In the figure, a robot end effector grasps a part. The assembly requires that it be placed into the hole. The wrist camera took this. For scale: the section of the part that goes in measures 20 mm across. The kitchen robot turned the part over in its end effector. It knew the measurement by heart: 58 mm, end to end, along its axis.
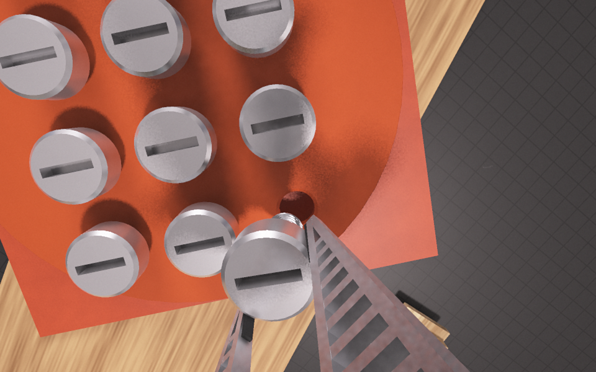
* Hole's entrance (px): (297, 209)
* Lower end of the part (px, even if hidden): (285, 229)
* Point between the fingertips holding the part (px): (280, 258)
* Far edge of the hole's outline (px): (298, 225)
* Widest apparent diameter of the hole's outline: 35 px
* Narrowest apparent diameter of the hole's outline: 34 px
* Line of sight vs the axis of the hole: 16°
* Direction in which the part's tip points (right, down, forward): [0.08, -0.20, 0.98]
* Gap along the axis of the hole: 24.6 mm
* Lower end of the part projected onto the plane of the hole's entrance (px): (284, 216)
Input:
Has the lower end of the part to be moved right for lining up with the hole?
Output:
Yes
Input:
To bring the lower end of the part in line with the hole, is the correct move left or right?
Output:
Right
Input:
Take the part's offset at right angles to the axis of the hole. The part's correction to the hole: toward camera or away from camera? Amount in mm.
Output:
Toward camera, 3.8 mm.
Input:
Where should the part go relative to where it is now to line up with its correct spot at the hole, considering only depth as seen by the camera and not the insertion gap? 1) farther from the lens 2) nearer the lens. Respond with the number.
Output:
2
